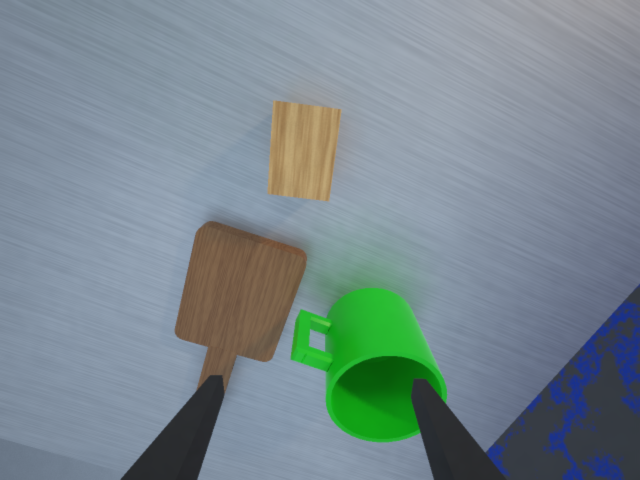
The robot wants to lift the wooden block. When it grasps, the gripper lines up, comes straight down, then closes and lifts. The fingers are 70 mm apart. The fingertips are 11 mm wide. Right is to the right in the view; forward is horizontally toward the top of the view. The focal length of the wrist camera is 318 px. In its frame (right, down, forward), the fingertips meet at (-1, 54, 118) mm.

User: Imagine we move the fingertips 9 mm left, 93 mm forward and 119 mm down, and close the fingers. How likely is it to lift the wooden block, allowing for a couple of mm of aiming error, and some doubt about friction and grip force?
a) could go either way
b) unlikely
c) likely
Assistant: c

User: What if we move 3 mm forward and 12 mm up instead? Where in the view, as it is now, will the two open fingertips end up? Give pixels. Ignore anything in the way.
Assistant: (211, 405) and (422, 409)

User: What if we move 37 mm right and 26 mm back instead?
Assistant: (322, 434) and (497, 437)
